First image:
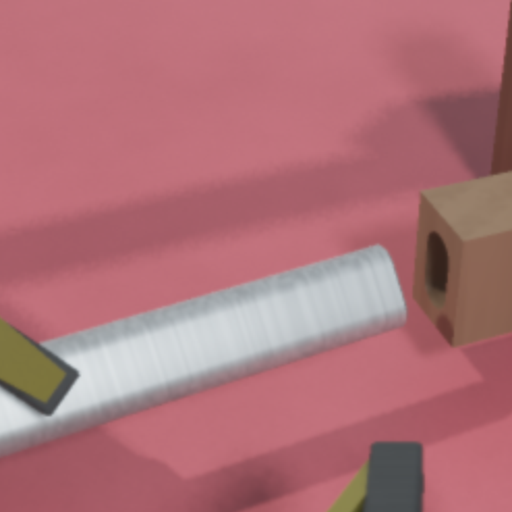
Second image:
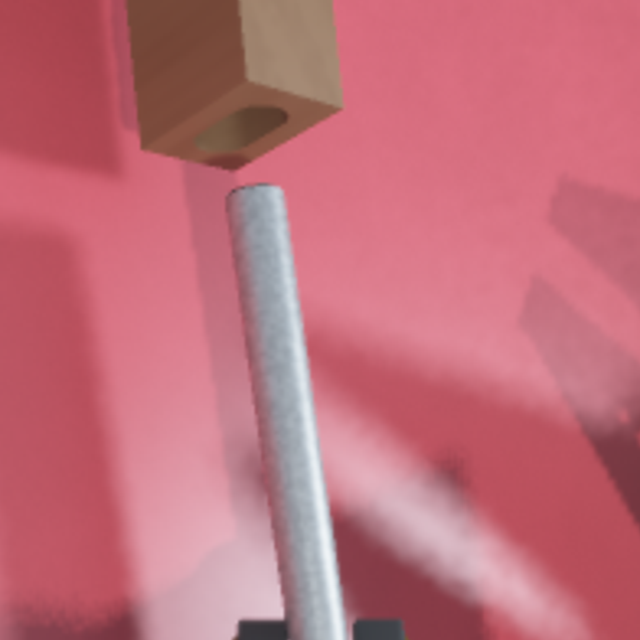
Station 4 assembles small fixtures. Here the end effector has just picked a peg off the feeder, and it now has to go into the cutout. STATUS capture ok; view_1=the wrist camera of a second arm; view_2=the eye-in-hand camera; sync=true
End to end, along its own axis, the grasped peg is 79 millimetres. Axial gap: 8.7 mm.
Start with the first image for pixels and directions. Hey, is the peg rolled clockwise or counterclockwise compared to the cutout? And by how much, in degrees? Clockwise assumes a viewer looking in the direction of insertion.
counterclockwise, 41.3 degrees

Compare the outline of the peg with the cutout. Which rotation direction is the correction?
Clockwise

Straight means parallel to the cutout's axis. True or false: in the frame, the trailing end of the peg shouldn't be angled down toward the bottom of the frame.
True

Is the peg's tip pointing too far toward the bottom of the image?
No

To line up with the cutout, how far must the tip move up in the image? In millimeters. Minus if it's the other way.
0.7

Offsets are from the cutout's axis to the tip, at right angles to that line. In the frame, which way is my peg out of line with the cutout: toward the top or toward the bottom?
bottom

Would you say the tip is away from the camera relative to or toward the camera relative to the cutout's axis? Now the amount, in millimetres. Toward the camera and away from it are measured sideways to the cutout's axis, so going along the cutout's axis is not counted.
toward, 0.8 mm

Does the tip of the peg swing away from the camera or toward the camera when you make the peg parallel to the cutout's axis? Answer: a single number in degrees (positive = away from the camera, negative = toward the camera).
-2.3

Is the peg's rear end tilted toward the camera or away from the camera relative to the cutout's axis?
toward
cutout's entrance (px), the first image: (436, 270)
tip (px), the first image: (391, 285)
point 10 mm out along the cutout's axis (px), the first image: (382, 283)
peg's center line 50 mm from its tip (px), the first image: (95, 376)
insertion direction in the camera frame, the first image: [0.87, -0.27, 0.41]
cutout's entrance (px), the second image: (240, 129)
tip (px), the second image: (254, 200)
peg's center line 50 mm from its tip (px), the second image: (311, 598)
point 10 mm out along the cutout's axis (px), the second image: (248, 209)
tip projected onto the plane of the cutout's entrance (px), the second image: (247, 131)
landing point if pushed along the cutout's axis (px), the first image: (439, 274)

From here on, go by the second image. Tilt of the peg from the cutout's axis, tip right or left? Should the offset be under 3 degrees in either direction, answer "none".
none

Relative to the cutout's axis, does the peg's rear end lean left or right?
right
